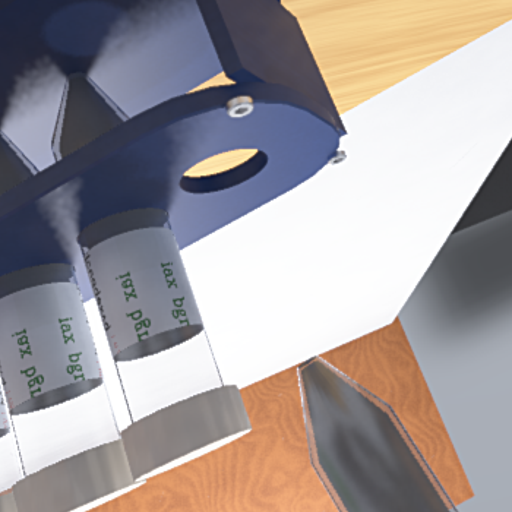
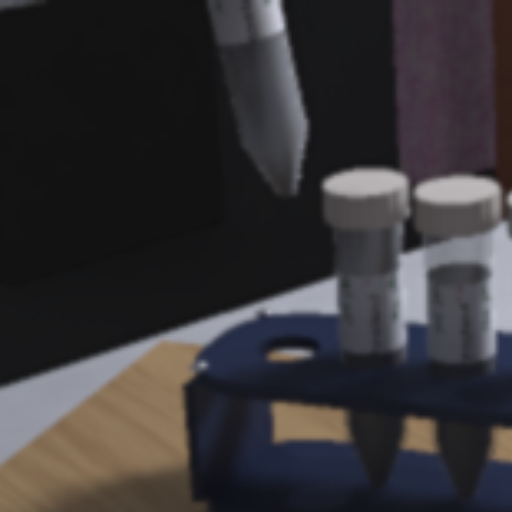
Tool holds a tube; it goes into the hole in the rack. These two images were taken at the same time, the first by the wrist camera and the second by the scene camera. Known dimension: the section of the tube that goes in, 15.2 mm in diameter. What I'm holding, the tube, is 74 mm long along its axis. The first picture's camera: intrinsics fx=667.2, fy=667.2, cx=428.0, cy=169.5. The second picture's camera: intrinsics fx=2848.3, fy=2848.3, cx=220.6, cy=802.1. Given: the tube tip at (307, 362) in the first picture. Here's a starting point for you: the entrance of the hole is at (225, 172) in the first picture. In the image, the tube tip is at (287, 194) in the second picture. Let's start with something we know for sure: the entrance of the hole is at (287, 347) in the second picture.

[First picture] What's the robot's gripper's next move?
Swing the tube's rear end 10° left and 4° farther from the camera, pivoting on its leading end. Move the tube 0.2 cm left and 0.4 cm closer to the camera. Then push it straight in.
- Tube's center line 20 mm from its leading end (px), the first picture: (372, 469)
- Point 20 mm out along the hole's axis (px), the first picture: (263, 275)
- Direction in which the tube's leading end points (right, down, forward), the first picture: [-0.57, -0.76, 0.29]
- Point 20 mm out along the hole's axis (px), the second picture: (281, 266)
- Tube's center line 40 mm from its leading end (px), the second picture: (247, 20)
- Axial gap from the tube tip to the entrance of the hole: 3.6 cm
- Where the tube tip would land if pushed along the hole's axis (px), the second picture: (296, 341)
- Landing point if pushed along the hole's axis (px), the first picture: (237, 177)
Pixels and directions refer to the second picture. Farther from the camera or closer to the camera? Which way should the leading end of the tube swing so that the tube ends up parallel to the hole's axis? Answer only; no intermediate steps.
Farther
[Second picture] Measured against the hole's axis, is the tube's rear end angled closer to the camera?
No
